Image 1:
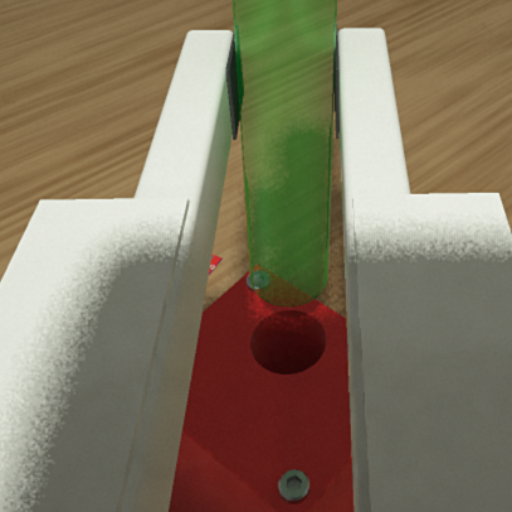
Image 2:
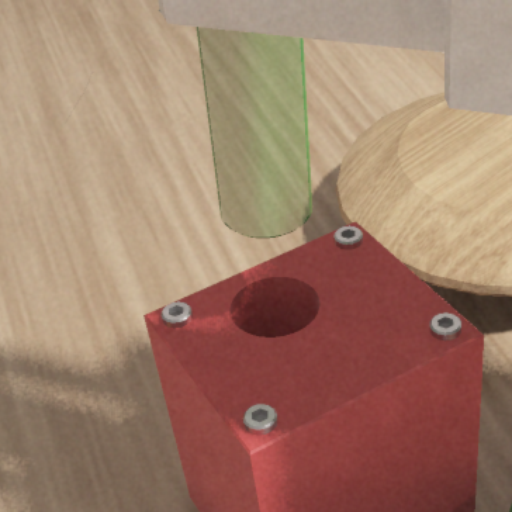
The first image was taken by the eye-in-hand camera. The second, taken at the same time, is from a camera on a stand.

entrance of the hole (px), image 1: (288, 340)
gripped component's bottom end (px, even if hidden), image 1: (289, 277)
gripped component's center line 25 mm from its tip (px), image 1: (288, 197)
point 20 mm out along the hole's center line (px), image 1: (284, 286)
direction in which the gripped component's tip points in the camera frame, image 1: [-0.03, 0.82, 0.57]
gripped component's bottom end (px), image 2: (266, 213)
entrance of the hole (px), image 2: (274, 306)
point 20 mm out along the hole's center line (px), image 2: (264, 231)
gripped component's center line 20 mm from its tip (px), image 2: (258, 123)
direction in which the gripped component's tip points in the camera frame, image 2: [0.05, 0.74, 0.67]
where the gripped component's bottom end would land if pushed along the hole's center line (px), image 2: (278, 302)
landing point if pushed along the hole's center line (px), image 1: (293, 342)
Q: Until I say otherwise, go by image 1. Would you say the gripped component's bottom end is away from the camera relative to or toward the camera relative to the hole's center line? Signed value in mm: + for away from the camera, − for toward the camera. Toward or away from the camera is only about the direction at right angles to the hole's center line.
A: -0.5
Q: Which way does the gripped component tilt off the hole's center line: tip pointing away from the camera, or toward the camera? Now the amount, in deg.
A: 1 degree away
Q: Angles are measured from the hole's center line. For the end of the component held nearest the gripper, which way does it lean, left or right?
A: right
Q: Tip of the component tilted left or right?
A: Left
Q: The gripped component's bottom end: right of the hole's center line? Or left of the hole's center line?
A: right
